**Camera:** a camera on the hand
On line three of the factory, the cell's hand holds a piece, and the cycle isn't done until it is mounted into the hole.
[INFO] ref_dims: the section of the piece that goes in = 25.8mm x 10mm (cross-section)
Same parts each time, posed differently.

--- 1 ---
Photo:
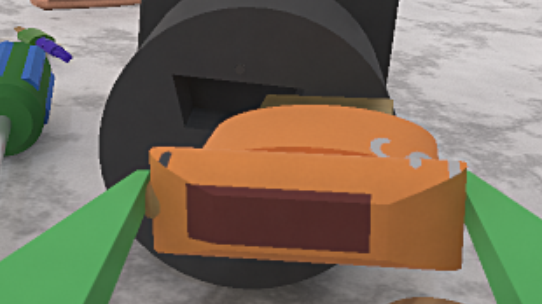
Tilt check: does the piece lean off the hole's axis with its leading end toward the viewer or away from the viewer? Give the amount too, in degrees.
0°
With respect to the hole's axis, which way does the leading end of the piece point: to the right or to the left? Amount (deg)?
7° right
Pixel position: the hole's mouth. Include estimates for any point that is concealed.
(236, 107)

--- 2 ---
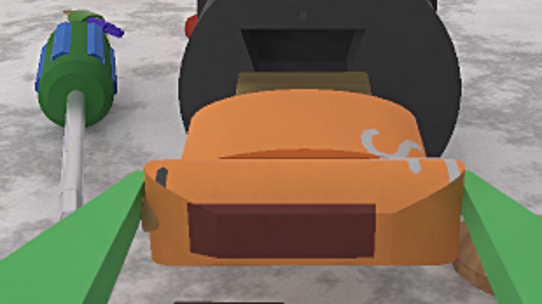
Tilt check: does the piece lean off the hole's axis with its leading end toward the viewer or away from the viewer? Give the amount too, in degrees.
5° toward
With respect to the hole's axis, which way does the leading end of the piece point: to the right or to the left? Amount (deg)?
0°
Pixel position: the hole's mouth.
(302, 53)

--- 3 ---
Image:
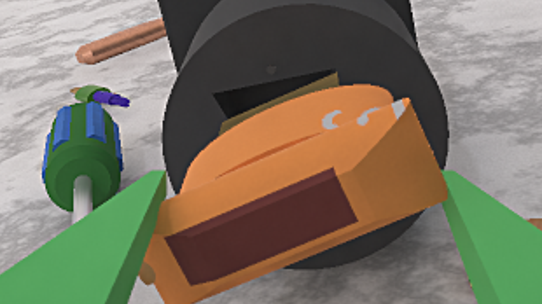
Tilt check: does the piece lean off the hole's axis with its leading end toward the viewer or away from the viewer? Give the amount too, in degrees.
2° away
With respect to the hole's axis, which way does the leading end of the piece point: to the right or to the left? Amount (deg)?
1° right
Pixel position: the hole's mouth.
(279, 105)

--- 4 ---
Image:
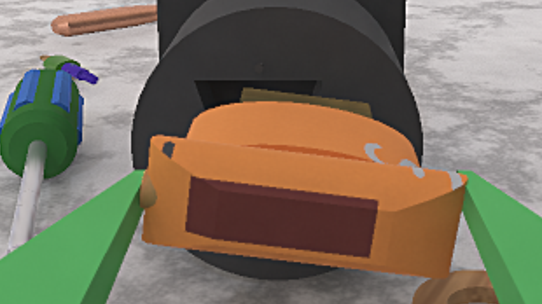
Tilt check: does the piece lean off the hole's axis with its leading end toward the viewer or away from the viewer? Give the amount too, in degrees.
0°
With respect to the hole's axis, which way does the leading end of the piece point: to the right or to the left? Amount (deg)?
0°
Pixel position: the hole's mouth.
(259, 105)
